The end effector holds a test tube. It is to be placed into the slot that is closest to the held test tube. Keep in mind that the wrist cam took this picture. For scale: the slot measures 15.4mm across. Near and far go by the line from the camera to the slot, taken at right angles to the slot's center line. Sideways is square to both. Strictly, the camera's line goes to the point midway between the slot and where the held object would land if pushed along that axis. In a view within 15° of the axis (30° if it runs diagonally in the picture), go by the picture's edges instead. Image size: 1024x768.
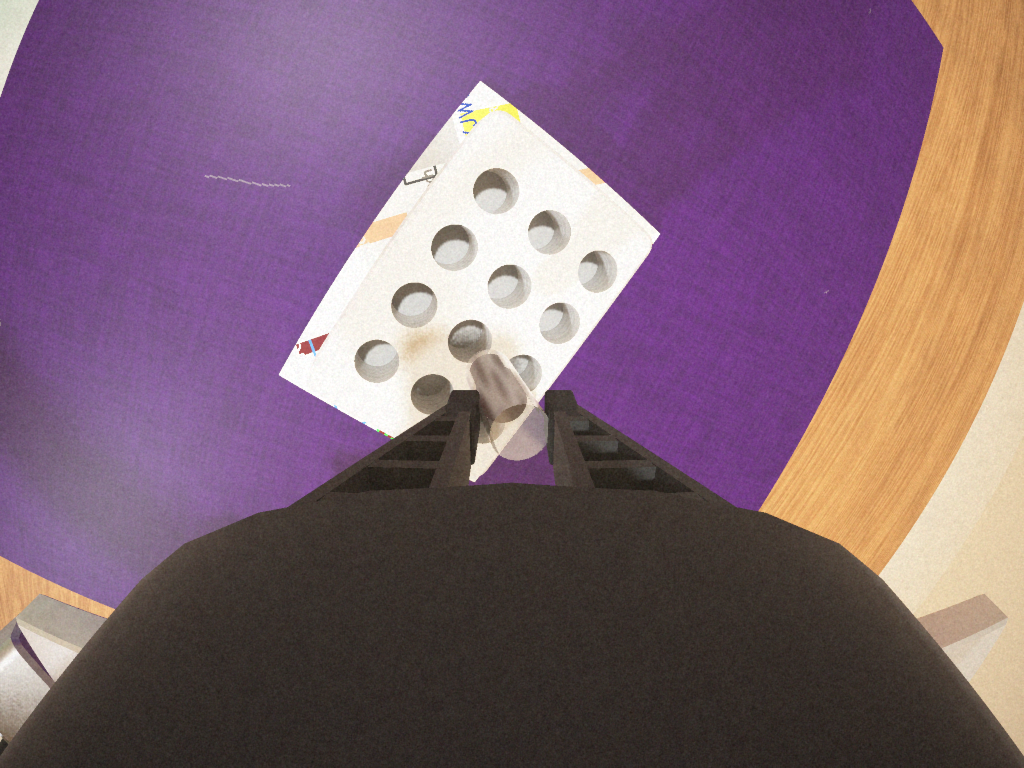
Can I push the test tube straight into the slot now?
Yes. It's lined up and straight, so slide it straight in.
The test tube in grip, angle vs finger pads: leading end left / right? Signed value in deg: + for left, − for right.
13
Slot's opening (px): (470, 341)
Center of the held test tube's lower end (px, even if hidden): (488, 370)
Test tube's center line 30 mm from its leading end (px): (510, 414)
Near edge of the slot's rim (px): (458, 323)
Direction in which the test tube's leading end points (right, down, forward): [-0.22, -0.36, 0.91]
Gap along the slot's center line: 30 mm
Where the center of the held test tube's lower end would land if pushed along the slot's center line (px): (470, 341)
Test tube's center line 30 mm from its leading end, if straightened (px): (514, 414)
